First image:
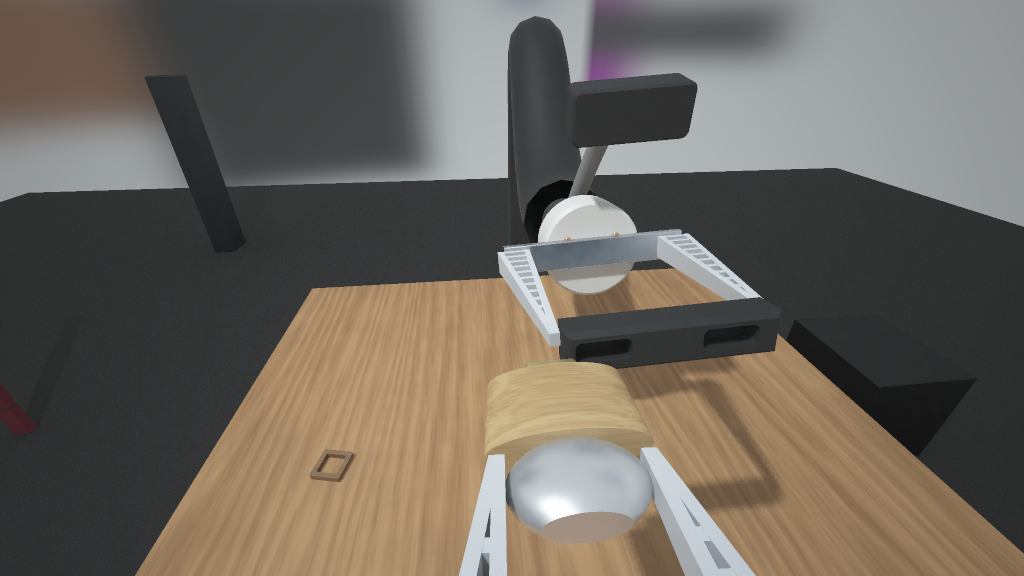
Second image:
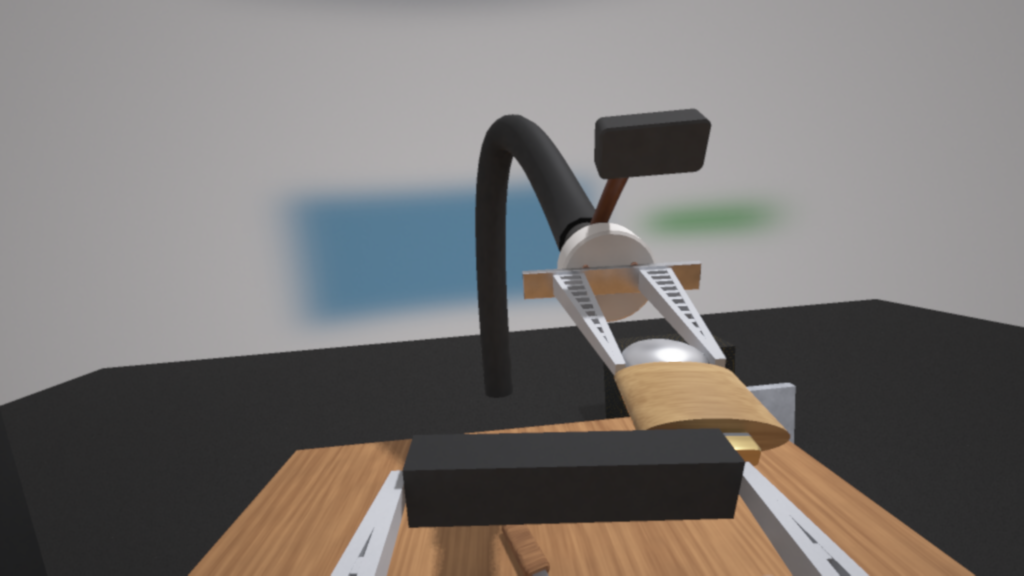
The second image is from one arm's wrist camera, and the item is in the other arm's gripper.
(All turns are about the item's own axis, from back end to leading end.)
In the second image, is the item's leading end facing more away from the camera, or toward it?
toward

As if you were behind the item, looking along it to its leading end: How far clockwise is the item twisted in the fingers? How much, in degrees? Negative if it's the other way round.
-4

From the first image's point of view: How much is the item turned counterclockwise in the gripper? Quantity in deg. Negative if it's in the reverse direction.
+4

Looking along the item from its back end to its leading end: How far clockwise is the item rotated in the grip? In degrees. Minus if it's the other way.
-4

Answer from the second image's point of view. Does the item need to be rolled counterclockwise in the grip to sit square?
yes
